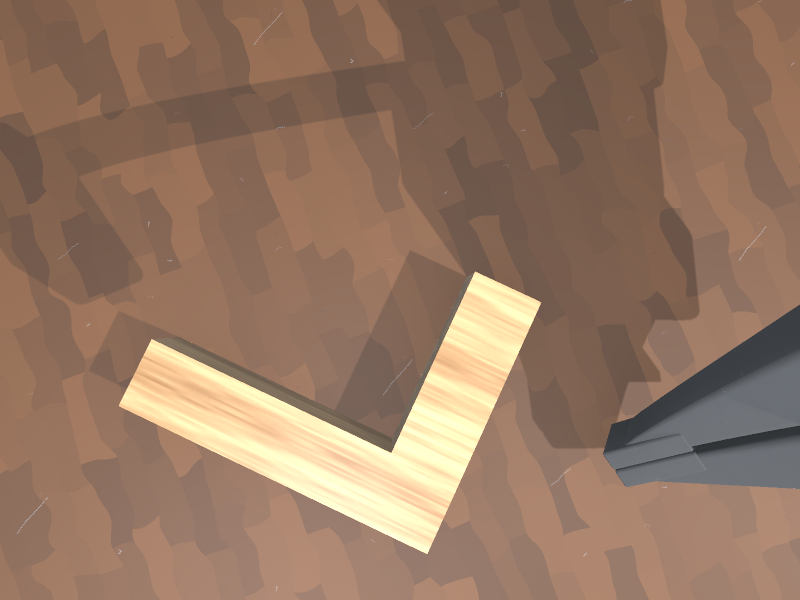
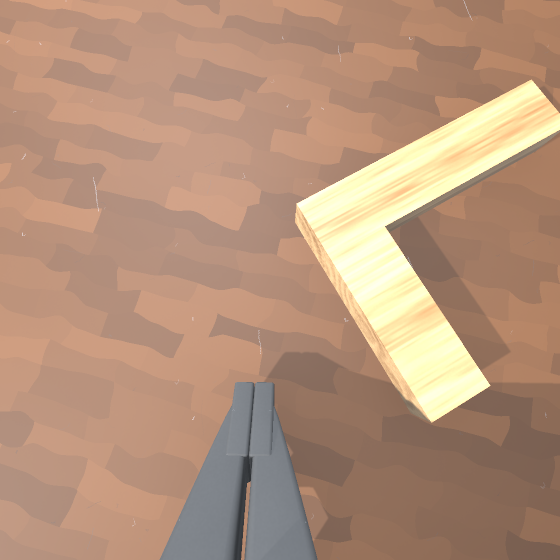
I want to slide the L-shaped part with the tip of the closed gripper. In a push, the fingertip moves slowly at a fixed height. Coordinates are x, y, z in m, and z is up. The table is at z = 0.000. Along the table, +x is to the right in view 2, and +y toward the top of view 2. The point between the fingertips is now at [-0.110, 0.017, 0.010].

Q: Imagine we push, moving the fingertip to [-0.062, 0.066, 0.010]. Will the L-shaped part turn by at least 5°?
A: No

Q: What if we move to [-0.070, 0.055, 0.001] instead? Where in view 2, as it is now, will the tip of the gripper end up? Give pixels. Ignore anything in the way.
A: [348, 302]

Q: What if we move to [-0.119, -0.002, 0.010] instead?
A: [231, 448]

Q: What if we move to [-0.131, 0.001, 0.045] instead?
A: [173, 468]

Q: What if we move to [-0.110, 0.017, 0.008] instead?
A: [256, 396]

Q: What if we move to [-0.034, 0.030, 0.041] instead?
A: [494, 365]
